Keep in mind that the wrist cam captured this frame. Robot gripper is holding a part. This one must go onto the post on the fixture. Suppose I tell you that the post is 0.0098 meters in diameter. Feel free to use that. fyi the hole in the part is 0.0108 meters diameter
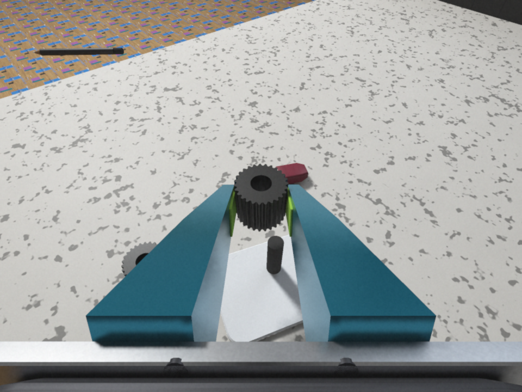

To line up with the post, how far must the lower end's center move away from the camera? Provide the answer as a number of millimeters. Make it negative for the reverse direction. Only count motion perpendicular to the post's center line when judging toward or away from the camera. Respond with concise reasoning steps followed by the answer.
Lower end at (261, 210), post at (275, 242)
Gap along the axis ≈ 22.1 mm
Pushed straight on, it lands at (260, 233)
Its miss has a component of 8.1 px farther from the camera
Scale that way ≈ 1.41 px/mm
Offset = 8.1 / 1.41 = 5.7 mm
So: -5.7
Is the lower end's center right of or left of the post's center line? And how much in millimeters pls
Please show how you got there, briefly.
Lower end at (261, 210), post at (275, 242)
Gap along the axis ≈ 22.1 mm
Pushed straight on, it lands at (260, 233)
Its miss has a component of 15.5 px left
Scale that way ≈ 1.67 px/mm
Offset = 15.5 / 1.67 = 9.3 mm
So: 9.3 mm left
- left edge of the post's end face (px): (267, 242)
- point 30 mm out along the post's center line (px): (278, 211)
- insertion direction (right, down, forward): [-0.01, 0.66, 0.75]
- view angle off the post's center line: 33°
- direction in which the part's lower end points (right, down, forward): [0.00, 0.63, 0.77]
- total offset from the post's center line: 10.9 mm
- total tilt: 2°
